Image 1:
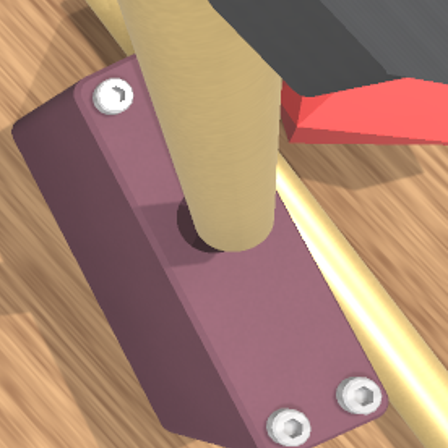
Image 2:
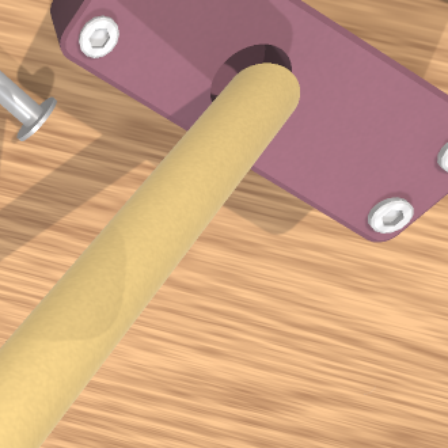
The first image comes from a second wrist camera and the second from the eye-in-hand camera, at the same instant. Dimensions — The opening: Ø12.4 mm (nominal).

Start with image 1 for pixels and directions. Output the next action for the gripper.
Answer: Tilt the gripped pipe's back end 11.7° toward the bottom of the picture and 30.3° away from the viewer, pivoting on its tip. Shift the gripped pipe 0.8 mm toward the top of the picture. Then slide it straight in.
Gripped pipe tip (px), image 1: (233, 219)
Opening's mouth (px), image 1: (212, 218)
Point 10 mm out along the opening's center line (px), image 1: (247, 212)
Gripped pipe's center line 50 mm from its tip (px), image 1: (221, 138)
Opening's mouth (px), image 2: (250, 82)
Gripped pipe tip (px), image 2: (261, 96)
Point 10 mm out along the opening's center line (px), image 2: (266, 98)
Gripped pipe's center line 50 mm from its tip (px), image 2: (127, 262)
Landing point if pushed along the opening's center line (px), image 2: (251, 87)
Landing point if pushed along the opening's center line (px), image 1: (212, 223)
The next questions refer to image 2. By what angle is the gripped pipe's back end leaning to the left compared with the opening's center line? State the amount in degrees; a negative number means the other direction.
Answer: 28.2
